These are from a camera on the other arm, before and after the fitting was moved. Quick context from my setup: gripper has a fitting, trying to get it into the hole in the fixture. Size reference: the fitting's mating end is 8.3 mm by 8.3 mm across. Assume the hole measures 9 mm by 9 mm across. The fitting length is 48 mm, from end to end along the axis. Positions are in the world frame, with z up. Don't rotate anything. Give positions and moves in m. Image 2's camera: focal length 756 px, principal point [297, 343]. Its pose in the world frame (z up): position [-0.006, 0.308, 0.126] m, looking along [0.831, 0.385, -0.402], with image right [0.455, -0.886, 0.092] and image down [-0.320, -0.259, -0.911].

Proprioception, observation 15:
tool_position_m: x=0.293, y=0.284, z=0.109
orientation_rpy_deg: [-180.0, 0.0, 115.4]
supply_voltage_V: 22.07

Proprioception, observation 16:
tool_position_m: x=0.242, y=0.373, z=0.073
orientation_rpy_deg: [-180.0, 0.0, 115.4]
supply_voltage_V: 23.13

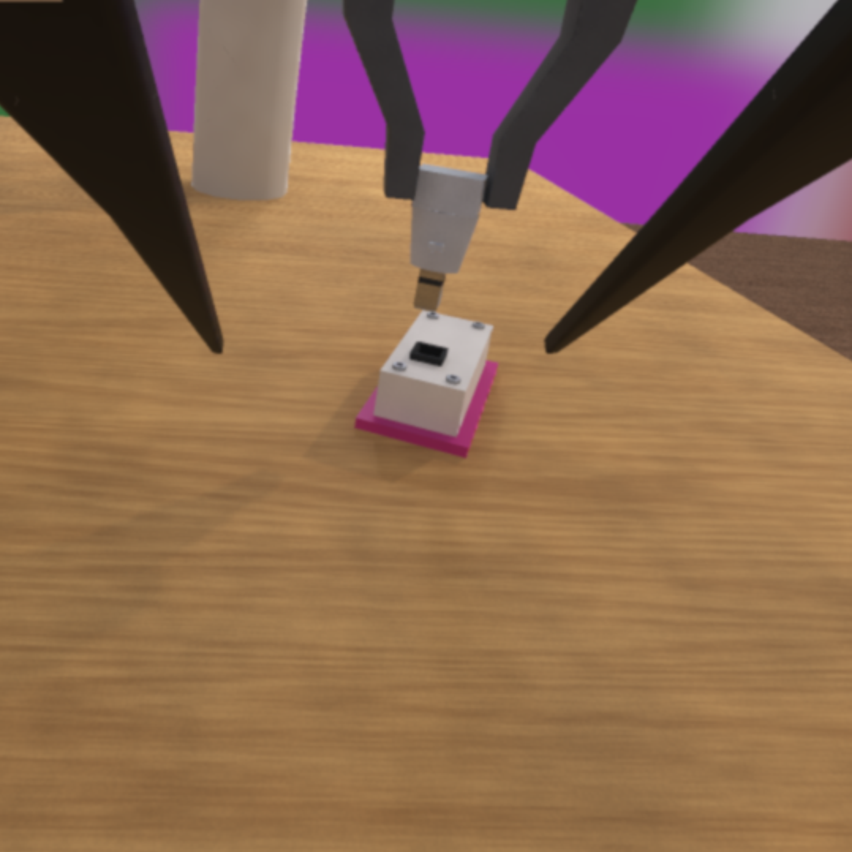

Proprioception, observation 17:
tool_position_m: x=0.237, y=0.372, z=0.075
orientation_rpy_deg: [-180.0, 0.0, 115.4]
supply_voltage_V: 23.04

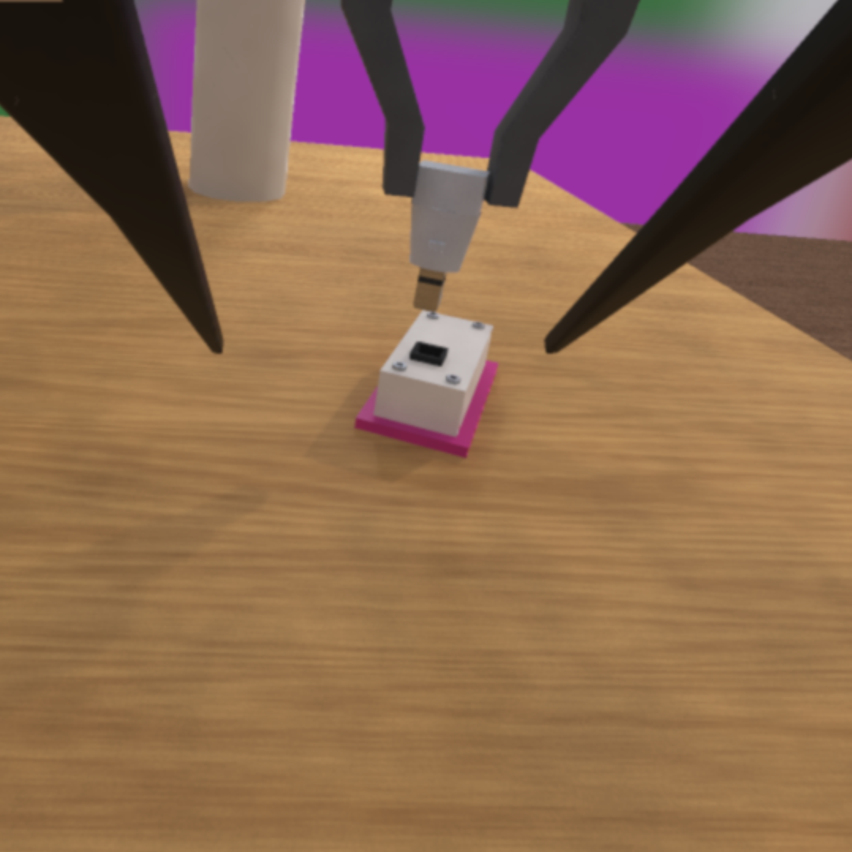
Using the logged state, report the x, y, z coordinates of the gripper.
x=0.237, y=0.372, z=0.075

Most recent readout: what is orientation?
[-180.0, 0.0, 115.4]
